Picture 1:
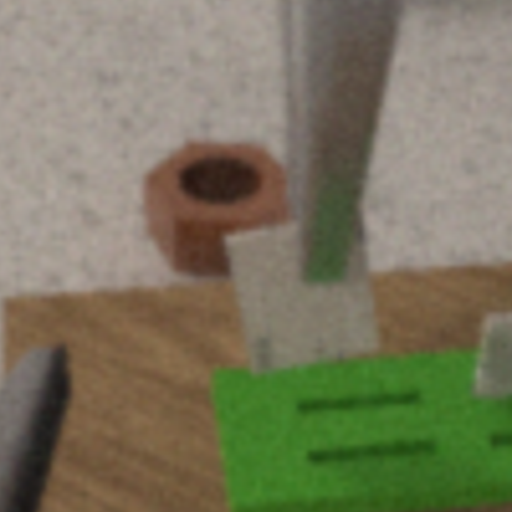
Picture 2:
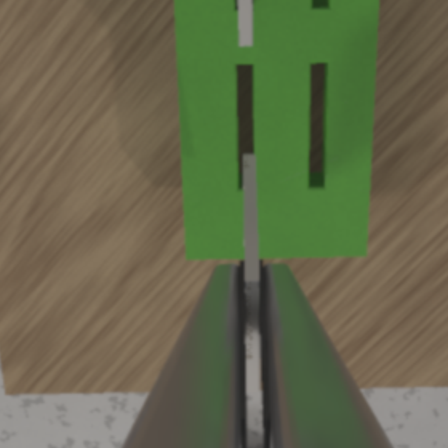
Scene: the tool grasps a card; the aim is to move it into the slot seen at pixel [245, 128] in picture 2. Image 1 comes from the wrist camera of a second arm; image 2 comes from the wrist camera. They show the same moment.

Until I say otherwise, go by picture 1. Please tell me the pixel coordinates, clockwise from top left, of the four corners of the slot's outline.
(296, 400), (421, 390), (425, 401), (299, 412)
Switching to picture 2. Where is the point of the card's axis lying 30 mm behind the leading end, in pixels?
(252, 330)
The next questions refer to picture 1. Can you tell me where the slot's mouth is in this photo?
(361, 401)
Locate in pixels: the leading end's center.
(314, 359)
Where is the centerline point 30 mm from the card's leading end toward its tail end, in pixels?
(295, 235)
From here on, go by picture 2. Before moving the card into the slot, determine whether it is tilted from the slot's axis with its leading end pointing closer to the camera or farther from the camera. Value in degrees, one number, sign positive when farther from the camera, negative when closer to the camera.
-9.2
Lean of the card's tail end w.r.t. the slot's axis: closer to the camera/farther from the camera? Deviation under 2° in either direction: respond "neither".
Farther
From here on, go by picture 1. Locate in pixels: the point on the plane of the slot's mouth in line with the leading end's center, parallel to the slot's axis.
(311, 406)
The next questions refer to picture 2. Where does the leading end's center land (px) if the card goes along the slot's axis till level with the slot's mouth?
(248, 176)
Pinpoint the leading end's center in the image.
(249, 209)
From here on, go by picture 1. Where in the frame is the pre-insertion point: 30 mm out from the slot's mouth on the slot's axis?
(372, 282)
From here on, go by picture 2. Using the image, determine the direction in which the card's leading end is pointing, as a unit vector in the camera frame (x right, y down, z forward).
[0.00, -0.61, 0.79]
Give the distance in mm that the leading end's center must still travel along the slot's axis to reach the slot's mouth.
12.5 mm
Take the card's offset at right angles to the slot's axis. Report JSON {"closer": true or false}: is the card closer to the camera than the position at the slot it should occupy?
{"closer": false}
